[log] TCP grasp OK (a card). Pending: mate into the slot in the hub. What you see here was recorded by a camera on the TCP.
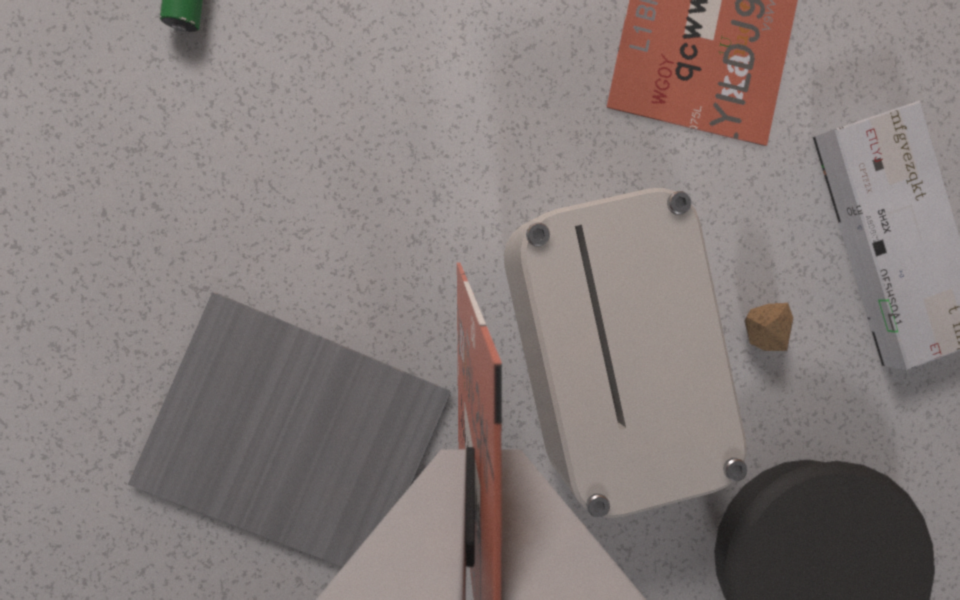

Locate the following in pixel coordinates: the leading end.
[459, 370]
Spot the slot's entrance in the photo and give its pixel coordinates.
[600, 327]
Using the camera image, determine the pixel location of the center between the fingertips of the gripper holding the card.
[481, 461]
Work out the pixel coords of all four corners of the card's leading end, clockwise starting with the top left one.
[456, 268], [460, 268], [461, 466], [458, 466]
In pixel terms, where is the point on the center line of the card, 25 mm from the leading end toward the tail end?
[465, 404]
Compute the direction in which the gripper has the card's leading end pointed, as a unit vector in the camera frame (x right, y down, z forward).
[-0.09, -0.19, 0.98]
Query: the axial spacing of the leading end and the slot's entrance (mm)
6
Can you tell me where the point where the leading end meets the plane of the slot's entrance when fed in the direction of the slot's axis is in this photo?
[458, 367]
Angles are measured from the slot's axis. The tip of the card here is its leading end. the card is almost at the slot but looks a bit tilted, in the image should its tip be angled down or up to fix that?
its tip should be angled down.
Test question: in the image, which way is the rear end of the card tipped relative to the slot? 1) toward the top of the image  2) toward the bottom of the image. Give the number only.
2
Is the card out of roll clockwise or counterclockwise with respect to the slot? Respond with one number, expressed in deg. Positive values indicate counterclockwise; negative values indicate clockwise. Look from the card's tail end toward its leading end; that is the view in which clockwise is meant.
-12
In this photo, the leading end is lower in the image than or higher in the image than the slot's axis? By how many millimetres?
10 mm lower
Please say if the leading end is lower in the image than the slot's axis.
yes
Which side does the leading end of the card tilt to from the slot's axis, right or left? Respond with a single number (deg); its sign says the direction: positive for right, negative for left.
0
